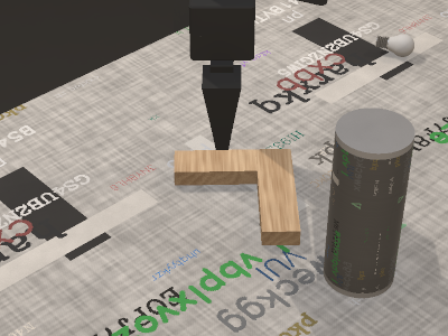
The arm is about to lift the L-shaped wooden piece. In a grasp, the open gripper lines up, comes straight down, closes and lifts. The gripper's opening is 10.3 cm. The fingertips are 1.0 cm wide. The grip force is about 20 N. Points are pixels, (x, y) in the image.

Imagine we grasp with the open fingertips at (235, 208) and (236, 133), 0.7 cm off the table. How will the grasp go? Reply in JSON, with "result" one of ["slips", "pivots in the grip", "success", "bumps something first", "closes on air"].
{"result": "success"}
